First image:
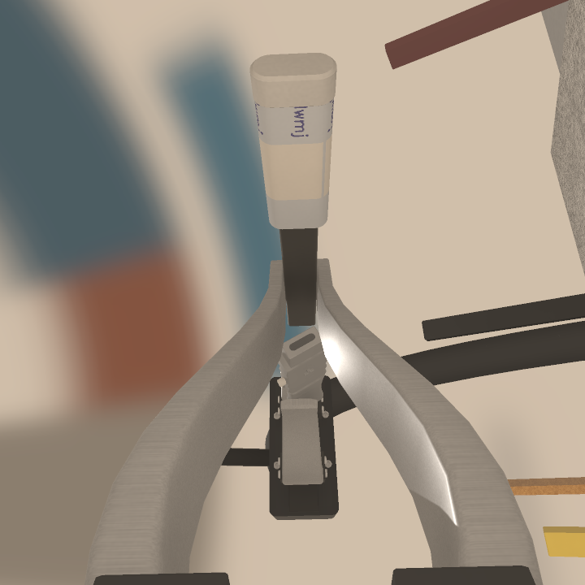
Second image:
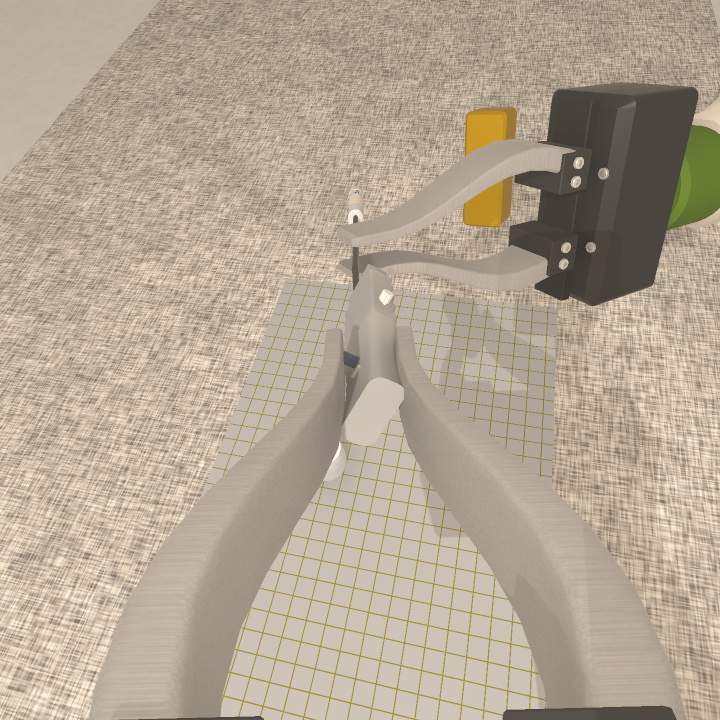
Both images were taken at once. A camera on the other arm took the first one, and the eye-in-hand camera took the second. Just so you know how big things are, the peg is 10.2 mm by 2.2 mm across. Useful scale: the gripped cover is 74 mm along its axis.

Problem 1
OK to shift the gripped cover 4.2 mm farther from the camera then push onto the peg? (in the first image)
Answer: Not yet. Turn the gripped cover 29° counterclockwise, as seen from its back end. Then make that move, and guide it straight on.

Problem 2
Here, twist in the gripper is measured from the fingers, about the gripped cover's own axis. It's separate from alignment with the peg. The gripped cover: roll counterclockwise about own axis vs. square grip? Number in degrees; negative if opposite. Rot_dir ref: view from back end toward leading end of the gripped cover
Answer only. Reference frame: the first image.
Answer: -29

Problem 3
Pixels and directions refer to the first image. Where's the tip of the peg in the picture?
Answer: (301, 323)

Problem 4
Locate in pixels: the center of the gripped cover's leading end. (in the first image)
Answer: (302, 341)

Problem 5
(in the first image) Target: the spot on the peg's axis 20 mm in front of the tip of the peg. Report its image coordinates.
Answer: (302, 344)

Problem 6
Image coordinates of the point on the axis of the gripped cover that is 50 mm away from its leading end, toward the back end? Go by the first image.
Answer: (304, 383)

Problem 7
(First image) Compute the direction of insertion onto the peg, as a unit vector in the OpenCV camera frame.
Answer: [-0.03, -0.49, -0.87]

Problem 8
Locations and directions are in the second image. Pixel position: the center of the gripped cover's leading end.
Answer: (367, 285)

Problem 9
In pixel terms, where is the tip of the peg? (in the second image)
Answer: (355, 278)

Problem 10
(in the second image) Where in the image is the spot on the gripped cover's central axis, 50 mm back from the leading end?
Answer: (370, 359)

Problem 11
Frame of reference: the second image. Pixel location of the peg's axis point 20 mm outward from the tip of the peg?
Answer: (355, 301)

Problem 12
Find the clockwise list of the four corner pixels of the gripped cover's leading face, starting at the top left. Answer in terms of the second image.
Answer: (368, 263), (386, 272), (366, 307), (348, 299)

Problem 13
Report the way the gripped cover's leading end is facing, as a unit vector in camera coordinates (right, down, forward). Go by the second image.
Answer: [0.00, -0.51, 0.86]

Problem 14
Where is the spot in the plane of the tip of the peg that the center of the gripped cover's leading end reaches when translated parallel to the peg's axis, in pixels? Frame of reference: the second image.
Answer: (367, 277)

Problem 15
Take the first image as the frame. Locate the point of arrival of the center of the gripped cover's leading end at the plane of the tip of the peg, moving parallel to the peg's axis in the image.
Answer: (301, 333)

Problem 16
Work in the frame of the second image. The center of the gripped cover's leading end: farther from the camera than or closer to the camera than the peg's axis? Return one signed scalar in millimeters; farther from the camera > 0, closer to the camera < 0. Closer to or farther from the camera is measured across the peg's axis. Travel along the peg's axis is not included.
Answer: -0.2
